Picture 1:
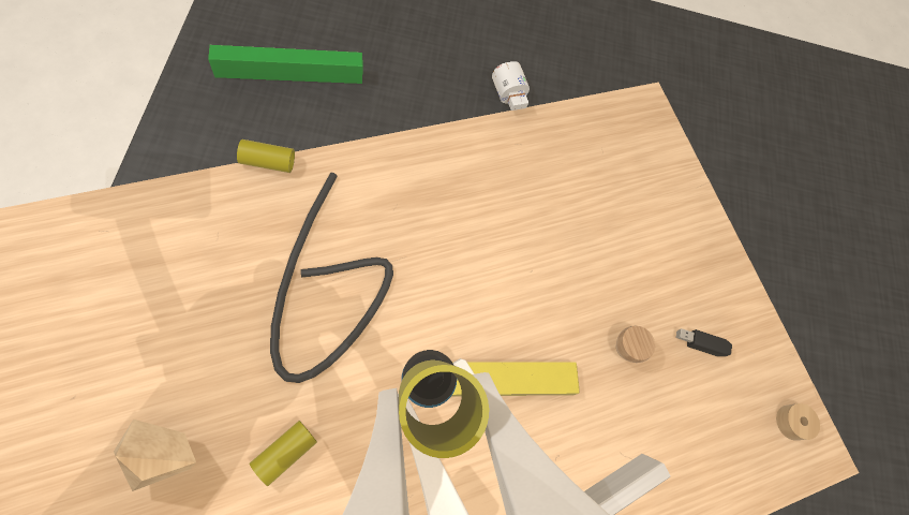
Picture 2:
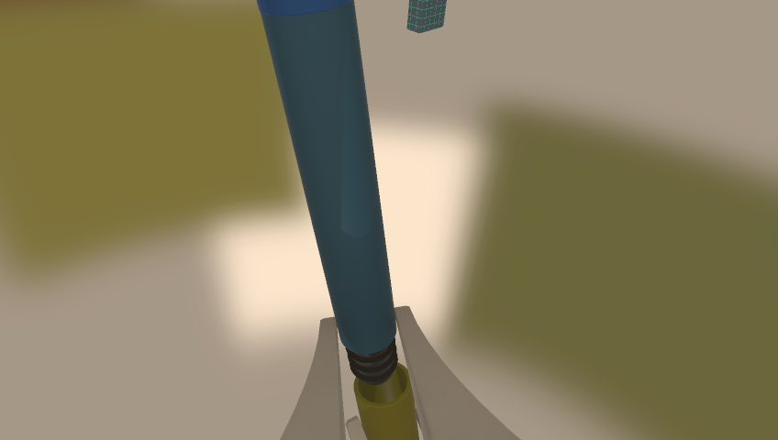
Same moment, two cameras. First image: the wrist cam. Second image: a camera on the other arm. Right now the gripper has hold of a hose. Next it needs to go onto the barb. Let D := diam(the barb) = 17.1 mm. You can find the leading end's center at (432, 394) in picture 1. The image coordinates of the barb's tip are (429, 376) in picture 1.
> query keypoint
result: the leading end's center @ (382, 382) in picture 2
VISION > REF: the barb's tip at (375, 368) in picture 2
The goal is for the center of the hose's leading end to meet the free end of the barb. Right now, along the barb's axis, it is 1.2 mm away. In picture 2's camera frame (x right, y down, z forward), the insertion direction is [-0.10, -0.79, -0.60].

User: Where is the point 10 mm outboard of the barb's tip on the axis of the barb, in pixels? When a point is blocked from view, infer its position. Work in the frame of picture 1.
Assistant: (429, 375)
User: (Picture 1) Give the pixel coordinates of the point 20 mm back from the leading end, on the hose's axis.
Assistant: (437, 401)
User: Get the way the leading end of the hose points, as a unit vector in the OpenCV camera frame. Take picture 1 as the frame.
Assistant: [-0.10, 0.16, 0.98]
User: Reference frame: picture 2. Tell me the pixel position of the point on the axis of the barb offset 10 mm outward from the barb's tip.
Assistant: (378, 385)
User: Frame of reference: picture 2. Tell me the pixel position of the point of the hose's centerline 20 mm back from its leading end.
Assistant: (388, 418)
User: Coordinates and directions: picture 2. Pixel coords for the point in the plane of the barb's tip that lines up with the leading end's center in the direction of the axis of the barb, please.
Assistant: (382, 380)
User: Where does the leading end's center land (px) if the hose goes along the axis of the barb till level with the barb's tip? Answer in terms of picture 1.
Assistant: (432, 394)
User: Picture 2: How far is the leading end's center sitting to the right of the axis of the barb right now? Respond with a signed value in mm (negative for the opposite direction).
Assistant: 1.7
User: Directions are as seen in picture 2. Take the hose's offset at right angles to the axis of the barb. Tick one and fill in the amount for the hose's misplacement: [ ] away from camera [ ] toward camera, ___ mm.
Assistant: Toward camera, 5.1 mm
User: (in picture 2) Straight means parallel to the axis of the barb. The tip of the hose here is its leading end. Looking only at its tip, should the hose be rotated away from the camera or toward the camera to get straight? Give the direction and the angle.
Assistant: Toward the camera, 6°
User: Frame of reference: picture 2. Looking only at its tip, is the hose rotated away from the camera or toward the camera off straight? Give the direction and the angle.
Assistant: Away from the camera, 6°
